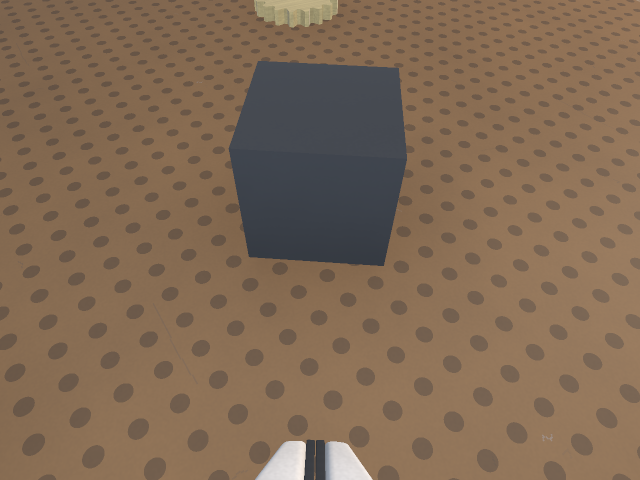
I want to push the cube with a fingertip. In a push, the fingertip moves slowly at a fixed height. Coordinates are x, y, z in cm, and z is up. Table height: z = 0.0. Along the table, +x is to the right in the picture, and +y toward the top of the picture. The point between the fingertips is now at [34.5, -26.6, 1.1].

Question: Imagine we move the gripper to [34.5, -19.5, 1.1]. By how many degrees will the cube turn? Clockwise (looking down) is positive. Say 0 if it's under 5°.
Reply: 0
